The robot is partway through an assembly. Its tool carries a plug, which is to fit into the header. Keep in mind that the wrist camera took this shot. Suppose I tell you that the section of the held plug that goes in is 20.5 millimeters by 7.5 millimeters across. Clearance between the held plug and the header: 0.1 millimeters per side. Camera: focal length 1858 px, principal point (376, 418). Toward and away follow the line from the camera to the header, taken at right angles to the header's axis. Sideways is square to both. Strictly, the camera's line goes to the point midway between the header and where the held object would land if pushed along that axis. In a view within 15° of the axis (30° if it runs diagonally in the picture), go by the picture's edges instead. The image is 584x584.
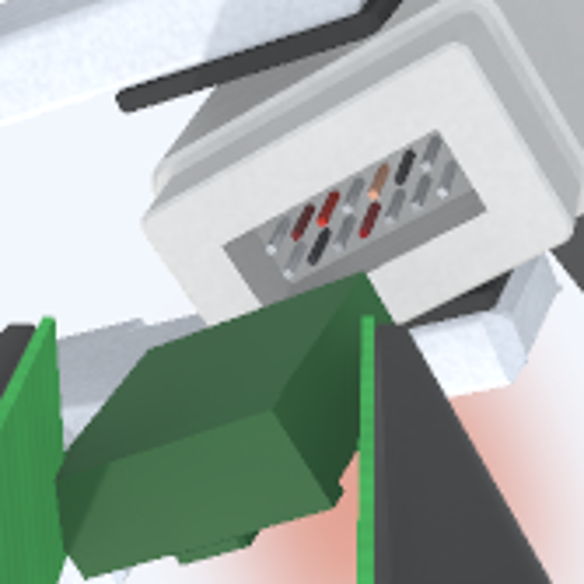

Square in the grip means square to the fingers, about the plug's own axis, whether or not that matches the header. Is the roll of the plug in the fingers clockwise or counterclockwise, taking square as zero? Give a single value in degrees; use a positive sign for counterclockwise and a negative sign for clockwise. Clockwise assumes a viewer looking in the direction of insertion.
30.8

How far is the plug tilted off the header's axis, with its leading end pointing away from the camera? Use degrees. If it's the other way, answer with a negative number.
-9.9

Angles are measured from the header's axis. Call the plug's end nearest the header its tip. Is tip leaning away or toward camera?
toward

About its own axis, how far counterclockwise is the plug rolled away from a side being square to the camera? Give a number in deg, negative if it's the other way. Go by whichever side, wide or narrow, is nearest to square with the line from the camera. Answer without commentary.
-28.7

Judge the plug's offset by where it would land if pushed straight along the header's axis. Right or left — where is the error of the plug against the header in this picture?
Left

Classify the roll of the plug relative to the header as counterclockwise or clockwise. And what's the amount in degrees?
Clockwise, 3.1 degrees

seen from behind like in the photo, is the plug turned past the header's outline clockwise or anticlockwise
clockwise

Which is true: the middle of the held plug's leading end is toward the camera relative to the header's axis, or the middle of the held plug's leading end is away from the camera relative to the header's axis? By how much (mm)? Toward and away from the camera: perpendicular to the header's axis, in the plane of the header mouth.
Away, 5 mm

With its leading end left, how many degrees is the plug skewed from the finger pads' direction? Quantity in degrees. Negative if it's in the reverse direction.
-19.1

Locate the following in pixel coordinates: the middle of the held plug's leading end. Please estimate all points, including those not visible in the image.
(278, 350)

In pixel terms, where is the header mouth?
(352, 228)

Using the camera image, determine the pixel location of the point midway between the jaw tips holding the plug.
(212, 433)

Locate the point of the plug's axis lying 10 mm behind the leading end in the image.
(226, 423)

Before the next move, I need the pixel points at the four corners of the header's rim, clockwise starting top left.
(220, 246), (437, 128), (488, 210), (272, 322)

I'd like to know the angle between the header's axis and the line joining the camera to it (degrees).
24.7 degrees

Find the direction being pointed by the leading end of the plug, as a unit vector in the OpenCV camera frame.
[0.33, -0.55, 0.77]

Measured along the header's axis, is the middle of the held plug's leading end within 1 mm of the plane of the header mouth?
No

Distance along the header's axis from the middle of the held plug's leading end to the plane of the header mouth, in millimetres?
14 mm

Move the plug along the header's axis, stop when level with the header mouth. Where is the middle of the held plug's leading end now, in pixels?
(313, 275)
